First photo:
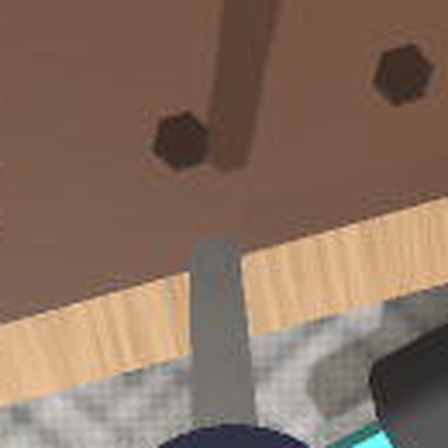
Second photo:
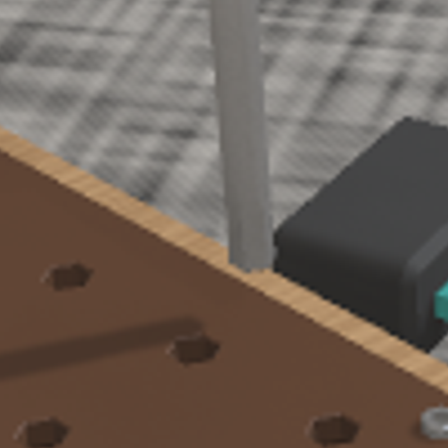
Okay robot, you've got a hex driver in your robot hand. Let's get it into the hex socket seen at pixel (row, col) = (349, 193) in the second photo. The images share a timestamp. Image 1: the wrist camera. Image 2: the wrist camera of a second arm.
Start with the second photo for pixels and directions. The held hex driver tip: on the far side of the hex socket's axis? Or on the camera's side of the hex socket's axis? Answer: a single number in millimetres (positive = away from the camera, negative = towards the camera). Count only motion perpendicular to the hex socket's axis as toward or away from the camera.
+7
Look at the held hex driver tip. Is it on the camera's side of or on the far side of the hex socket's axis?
Far side
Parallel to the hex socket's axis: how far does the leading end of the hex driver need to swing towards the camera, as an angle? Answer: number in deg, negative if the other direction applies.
0
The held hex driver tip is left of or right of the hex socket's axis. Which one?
Right
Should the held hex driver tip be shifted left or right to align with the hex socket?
Left
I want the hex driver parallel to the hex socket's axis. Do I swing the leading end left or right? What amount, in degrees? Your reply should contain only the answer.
0°
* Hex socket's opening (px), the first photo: (182, 141)
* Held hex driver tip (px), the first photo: (214, 256)
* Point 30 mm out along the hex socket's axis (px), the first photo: (181, 247)
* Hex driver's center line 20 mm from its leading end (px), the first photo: (219, 336)
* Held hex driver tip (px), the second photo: (252, 262)
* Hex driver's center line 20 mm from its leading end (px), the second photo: (241, 120)
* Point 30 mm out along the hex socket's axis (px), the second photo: (175, 136)
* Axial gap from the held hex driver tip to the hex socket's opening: 7 mm
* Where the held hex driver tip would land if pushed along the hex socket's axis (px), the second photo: (255, 312)
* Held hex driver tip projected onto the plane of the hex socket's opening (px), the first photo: (213, 230)
